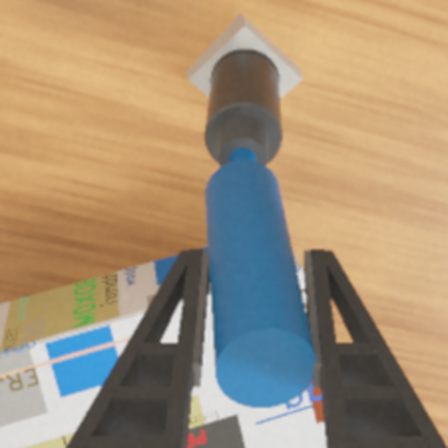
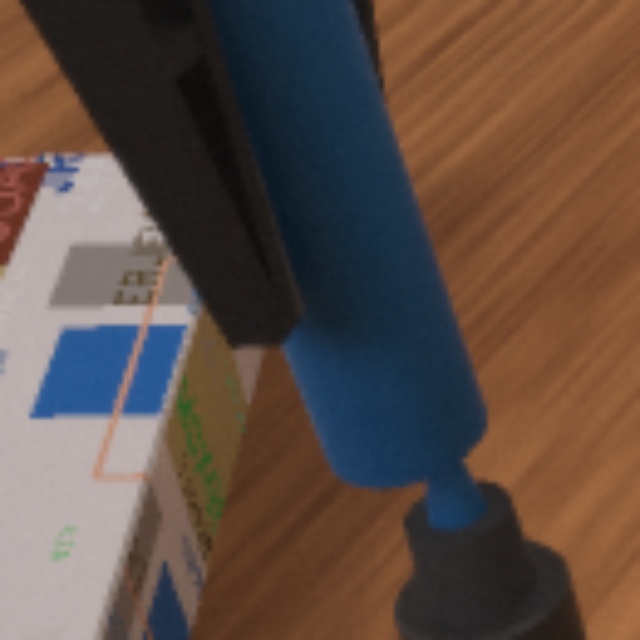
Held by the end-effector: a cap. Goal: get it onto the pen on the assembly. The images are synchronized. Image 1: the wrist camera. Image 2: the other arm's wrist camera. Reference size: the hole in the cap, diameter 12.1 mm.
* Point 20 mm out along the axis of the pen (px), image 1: (240, 235)
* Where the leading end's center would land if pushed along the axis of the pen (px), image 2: (415, 460)
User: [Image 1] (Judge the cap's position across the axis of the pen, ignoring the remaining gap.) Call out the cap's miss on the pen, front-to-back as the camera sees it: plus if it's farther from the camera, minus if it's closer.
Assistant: +2 mm
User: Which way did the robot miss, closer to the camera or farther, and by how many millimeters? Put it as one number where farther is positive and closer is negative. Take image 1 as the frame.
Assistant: +2 mm
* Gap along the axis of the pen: 2 mm
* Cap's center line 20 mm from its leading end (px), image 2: (338, 246)
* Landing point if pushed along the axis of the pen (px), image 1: (242, 185)
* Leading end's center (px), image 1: (242, 191)
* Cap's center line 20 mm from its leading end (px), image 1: (250, 256)
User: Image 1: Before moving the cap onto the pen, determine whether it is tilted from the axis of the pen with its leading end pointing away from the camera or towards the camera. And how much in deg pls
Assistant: 0°
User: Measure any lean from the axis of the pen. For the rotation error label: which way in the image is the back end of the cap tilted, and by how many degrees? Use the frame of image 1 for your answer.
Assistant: Right, 5°
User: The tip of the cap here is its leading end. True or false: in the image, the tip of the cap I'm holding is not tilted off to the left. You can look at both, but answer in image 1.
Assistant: False
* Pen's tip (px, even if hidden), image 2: (441, 459)
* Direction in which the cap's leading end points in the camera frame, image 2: [0.20, 0.78, 0.59]
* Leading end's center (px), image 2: (409, 438)
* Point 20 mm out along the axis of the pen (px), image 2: (382, 257)
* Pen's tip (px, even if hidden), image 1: (242, 174)
